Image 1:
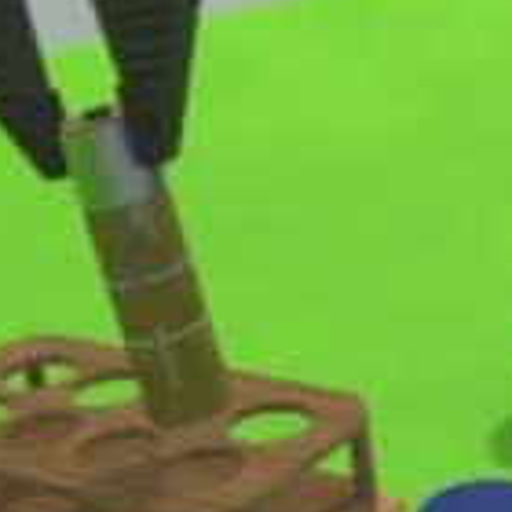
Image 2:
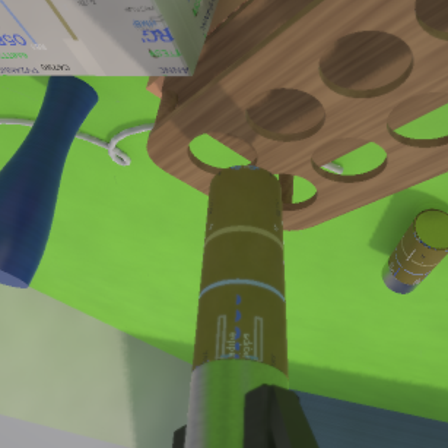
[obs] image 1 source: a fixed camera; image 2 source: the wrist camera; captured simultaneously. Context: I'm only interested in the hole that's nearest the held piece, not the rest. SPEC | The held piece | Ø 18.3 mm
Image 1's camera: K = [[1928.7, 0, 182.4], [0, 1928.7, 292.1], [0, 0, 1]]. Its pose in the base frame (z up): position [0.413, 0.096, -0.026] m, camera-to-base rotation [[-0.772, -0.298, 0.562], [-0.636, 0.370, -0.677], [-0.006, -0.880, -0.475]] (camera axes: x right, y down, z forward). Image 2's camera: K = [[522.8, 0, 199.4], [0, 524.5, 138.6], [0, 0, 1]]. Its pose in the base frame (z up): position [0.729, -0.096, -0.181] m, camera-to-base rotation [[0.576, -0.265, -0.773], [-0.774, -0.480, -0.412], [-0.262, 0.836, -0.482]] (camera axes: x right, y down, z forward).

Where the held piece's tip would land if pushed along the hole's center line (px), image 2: (248,157)

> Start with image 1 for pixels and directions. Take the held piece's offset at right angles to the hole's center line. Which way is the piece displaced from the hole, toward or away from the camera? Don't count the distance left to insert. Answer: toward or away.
away
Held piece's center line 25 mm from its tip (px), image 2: (242,274)
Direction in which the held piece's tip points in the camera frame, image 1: [0.29, 0.91, 0.29]

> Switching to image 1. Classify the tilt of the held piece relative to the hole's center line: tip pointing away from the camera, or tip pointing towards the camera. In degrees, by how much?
4° towards
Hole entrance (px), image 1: (200,468)
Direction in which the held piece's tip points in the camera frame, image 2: [0.09, -0.68, 0.73]
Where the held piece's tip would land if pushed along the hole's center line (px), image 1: (199,453)
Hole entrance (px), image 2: (222,155)
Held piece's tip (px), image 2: (245,188)
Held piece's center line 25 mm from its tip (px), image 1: (157,300)
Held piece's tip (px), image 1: (192,410)
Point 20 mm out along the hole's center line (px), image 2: (212,219)
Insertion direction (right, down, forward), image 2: [0.15, -0.77, 0.62]

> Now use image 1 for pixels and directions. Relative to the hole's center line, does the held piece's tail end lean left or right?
Left

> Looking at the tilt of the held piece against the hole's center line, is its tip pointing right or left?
Right
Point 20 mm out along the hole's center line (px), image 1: (185,380)

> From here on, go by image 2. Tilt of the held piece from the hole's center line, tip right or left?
Left
